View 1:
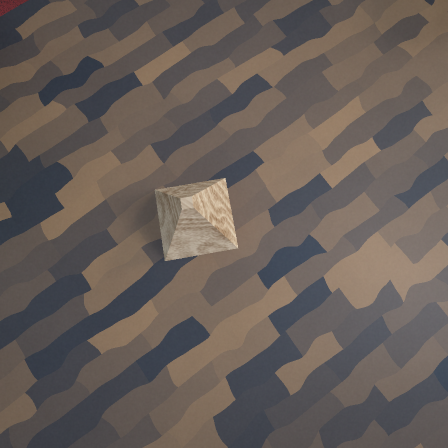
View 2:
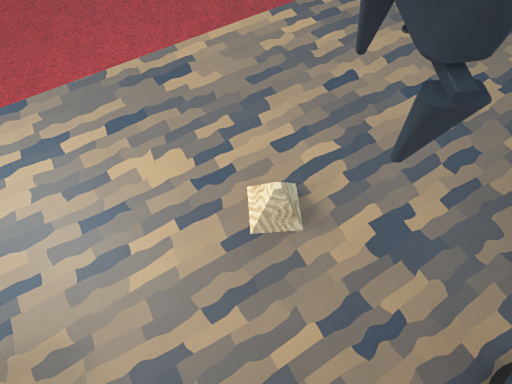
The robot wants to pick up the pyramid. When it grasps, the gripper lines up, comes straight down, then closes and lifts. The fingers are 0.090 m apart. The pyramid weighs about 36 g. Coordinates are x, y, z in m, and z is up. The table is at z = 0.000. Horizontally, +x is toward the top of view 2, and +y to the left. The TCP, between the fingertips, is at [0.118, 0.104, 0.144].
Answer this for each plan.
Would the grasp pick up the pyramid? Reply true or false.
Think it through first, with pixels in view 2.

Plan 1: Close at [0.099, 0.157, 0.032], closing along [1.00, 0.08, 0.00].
Open fingertips: [279, 157] and [290, 239]
Their height above the table: 0.032 m
Way in: clear.
The fingers overlap it by 0.017 m from their tips.
Width at the pads: 0.024 m
Once gripped, the pads press on it about 25° from head-on.
Weight: about 36 g
Center of mass: [275, 202], 0.008 m horizontally from the middle of where it's gripped
The pads can hold that.
Answer: true
